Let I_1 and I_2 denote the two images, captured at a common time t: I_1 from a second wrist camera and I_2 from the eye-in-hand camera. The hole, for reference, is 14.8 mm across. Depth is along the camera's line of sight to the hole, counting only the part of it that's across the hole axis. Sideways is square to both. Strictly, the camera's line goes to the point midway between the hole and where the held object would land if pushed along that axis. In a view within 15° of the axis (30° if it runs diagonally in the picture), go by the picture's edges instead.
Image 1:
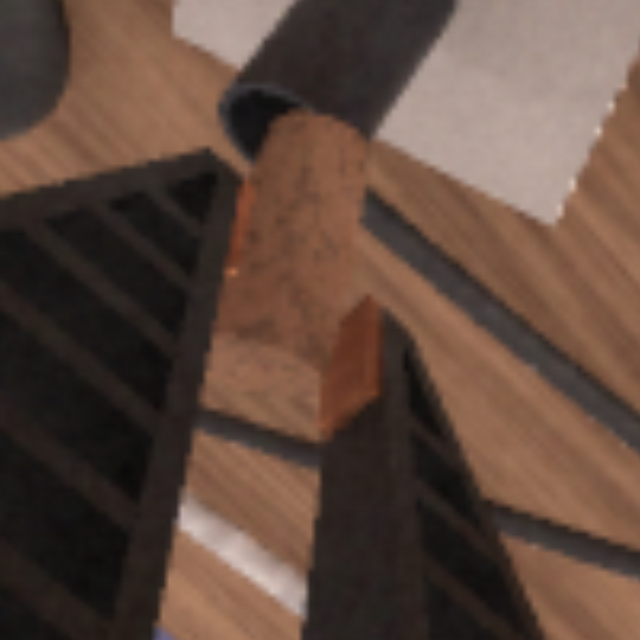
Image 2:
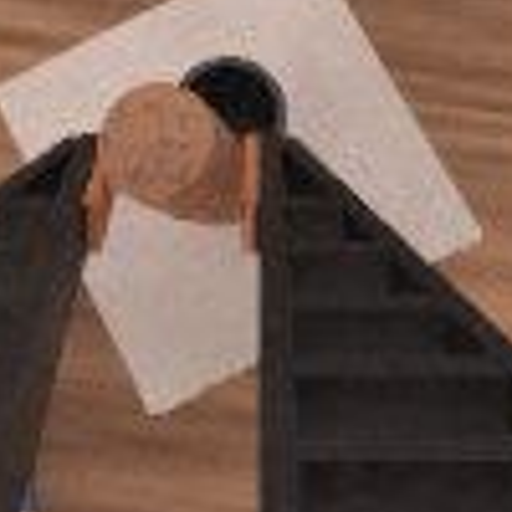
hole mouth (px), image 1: (282, 138)
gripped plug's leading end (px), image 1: (320, 140)
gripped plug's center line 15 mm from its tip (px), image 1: (284, 262)
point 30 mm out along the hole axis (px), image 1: (145, 328)
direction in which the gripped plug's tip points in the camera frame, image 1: [0.23, -0.86, 0.46]
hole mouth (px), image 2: (228, 111)
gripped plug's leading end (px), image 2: (223, 189)
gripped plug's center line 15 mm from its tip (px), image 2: (187, 164)
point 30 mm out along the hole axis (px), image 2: (222, 44)
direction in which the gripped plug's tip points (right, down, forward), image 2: [0.29, 0.29, 0.91]
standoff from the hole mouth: 5.9 mm
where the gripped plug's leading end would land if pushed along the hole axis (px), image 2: (224, 198)
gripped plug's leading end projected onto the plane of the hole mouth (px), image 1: (346, 104)
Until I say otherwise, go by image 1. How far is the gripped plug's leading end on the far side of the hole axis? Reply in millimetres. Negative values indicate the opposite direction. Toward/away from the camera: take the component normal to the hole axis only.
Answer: -12.8
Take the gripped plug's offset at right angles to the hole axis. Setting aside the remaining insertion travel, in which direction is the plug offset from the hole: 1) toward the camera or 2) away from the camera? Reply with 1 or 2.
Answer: 1
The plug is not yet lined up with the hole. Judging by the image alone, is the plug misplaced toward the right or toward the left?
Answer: Toward the right
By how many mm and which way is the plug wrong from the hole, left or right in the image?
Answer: 3.6 mm right
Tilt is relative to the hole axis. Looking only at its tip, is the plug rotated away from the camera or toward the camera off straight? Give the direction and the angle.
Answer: Toward the camera, 5°
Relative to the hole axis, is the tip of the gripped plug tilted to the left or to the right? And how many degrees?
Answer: 16° left
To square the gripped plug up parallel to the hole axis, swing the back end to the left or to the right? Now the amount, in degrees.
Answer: 16° left
